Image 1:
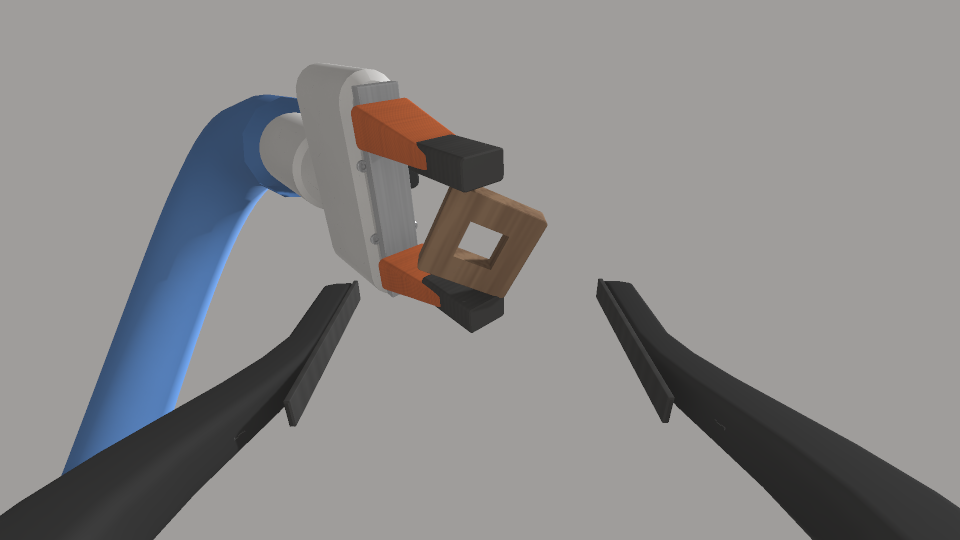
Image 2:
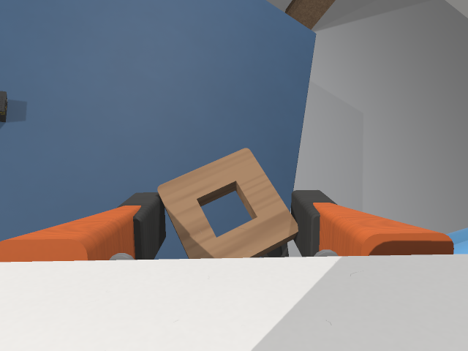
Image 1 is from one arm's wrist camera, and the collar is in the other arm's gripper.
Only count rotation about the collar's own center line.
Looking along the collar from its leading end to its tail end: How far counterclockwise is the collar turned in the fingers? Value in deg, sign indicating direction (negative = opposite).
-27

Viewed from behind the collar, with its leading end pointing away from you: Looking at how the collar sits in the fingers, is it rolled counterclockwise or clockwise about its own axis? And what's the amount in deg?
27° counterclockwise
